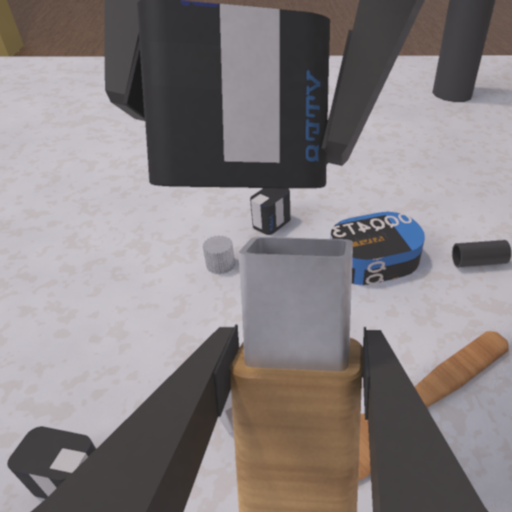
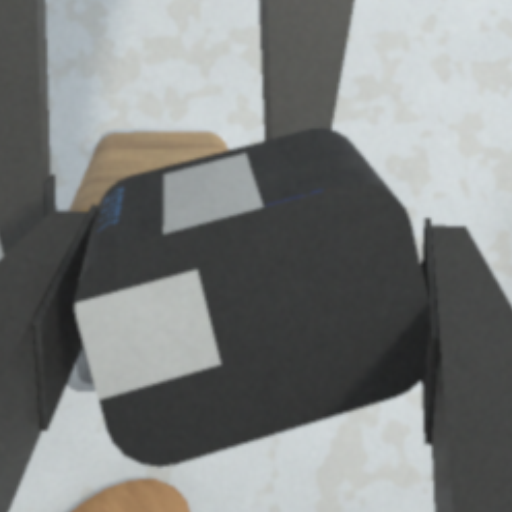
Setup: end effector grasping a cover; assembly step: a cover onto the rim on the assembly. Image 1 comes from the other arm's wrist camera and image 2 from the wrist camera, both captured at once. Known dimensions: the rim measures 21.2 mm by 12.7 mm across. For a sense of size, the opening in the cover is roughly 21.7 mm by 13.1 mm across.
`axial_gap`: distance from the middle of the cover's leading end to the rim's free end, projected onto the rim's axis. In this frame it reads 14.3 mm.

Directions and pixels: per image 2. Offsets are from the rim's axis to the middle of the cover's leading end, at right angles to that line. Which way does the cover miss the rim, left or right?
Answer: right
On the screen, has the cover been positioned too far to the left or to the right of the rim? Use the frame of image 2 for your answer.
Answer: It has been positioned too far to the right.
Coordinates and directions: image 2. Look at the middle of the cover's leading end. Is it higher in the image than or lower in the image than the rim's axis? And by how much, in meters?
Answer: higher, 0.013 m
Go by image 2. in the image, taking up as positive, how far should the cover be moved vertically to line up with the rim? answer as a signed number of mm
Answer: -13 mm
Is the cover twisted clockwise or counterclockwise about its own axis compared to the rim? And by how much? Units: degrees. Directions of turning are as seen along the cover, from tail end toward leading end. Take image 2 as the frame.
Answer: counterclockwise, 14°
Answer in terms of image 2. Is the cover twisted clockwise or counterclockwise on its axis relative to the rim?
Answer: counterclockwise
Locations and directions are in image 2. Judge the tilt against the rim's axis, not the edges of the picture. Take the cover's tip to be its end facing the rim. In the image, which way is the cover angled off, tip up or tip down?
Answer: Tip up
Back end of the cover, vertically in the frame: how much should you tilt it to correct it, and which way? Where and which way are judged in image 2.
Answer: 4°, up
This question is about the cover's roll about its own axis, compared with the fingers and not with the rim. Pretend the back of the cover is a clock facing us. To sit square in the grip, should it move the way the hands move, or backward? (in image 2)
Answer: It should move the way the hands move, 15°.
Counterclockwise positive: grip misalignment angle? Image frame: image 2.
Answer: +15°
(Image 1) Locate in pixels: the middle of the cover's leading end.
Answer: [241, 182]
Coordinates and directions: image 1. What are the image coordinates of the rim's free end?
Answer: [298, 246]
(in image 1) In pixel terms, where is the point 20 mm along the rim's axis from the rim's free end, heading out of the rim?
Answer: [297, 142]
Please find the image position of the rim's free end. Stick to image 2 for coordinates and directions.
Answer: [164, 329]
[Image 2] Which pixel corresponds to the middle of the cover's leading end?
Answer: [242, 238]
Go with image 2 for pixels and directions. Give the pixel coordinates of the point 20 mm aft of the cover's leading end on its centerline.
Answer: [258, 306]
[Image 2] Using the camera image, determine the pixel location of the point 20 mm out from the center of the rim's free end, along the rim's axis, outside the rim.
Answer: [166, 391]
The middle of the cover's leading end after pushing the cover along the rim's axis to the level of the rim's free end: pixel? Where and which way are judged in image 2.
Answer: [232, 211]
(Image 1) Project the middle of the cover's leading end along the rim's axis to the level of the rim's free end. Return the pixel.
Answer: [245, 266]
